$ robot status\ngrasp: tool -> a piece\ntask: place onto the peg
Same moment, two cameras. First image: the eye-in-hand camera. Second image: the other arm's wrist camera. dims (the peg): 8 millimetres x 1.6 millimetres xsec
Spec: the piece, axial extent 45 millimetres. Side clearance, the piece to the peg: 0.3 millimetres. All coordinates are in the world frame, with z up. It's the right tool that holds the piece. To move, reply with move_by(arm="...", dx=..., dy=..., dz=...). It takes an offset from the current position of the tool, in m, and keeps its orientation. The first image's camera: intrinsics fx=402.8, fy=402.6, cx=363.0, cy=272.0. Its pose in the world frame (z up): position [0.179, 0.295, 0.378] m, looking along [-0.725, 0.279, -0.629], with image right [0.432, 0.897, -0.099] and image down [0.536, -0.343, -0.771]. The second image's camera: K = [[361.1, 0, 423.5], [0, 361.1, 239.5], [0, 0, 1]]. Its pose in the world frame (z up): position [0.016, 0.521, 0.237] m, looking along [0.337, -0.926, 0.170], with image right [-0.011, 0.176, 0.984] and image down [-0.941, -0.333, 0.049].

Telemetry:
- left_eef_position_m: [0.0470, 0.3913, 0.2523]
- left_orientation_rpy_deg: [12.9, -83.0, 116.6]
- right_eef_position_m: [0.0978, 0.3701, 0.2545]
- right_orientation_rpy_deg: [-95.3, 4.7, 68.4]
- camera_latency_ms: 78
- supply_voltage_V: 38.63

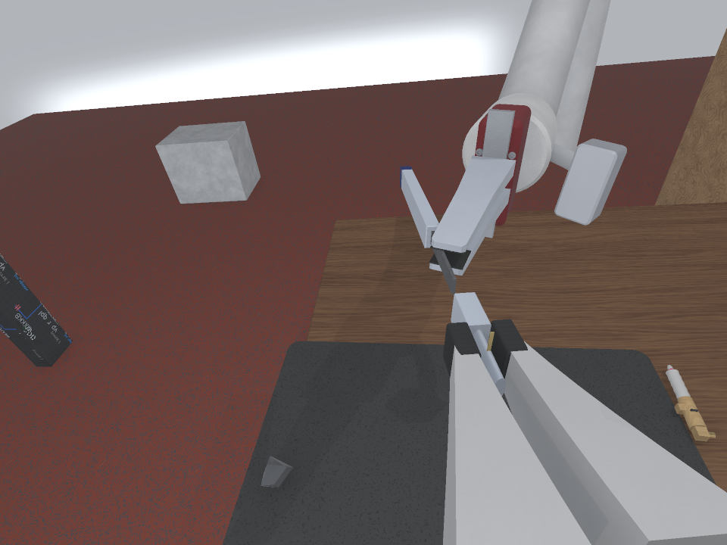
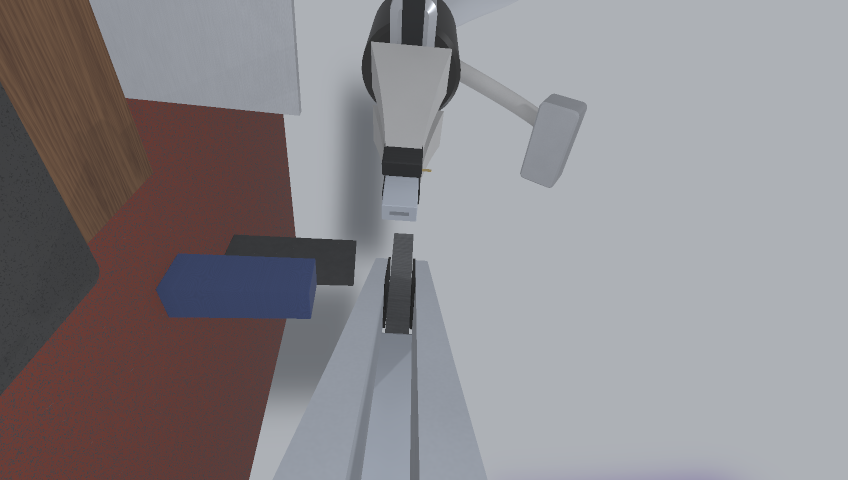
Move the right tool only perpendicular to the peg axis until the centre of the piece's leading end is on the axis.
move_by(arm="right", dx=-0.0005, dy=-0.0007, dz=0.0027)
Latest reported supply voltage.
38.63 V
